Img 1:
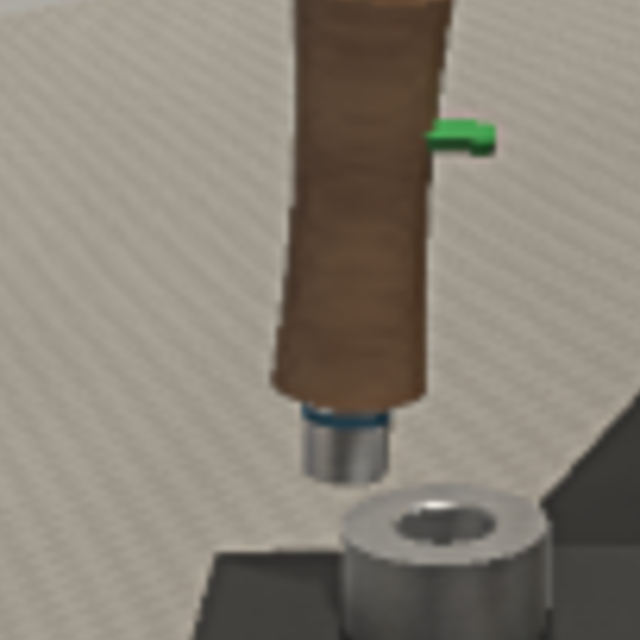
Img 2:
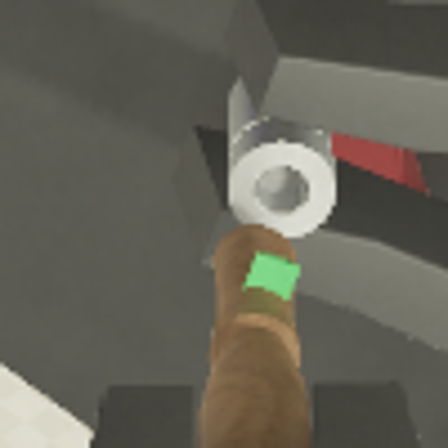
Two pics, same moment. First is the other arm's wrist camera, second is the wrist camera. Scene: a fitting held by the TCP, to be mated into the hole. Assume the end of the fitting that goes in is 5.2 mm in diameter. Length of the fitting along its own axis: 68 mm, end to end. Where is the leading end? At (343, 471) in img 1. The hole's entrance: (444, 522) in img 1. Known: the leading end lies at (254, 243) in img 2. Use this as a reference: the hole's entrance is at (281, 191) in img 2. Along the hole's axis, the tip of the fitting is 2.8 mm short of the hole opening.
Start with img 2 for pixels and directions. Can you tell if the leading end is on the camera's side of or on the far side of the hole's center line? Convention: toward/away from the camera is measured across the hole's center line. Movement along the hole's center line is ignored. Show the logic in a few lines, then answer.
Img 2: leading end at (254, 243), hole at (281, 191)
Img 1: leading end at (343, 471), hole at (444, 522)
Let g be the gap along the axis, d the offset away from img 2's camera, and s the offset to the right in img 2
s ≈ -3.3 mm
In img 2 it looks 5.8 mm out along the axis: 0.45 g + 0.9 d + 0.01 s = 5.8
In img 1 it looks 3.1 mm out along the axis: 0.92 g - 0.14 d - 0.36 s = 3.1
Solving: g = 2.8 mm, d = 5.1 mm
Answer: far side
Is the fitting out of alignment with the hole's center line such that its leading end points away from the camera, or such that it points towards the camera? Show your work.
Leading end at (254, 243)
30 mm back along its center line: (255, 360)
If it were straight, that would be at (257, 383)
The difference has a component of 22.5 px towards the camera
At about 8.57 px/mm, that's 22.5 / 8.57 = 2.6 mm
Its tail end leans asin(2.6 / 30) = 5° that way, so its leading end points away from the camera
Answer: away
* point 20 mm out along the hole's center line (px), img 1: (440, 197)
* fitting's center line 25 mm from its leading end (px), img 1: (369, 55)
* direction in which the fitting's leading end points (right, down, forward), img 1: [-0.08, 0.95, 0.30]
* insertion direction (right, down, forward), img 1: [0.00, 0.94, 0.34]
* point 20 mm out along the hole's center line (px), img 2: (286, 276)
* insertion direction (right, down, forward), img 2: [-0.03, -0.46, 0.89]
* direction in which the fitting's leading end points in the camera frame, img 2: [-0.03, -0.38, 0.92]
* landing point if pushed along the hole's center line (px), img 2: (254, 231)
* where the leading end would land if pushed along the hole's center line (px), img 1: (344, 516)
